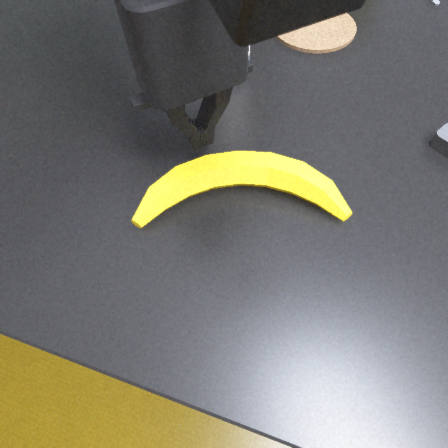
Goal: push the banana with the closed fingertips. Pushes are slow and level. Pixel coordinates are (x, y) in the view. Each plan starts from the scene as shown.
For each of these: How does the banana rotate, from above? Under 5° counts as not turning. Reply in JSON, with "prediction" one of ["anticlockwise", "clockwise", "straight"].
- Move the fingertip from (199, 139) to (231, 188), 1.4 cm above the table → {"prediction": "anticlockwise"}
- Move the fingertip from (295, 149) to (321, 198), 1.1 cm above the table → {"prediction": "clockwise"}
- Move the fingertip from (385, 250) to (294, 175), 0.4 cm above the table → {"prediction": "anticlockwise"}
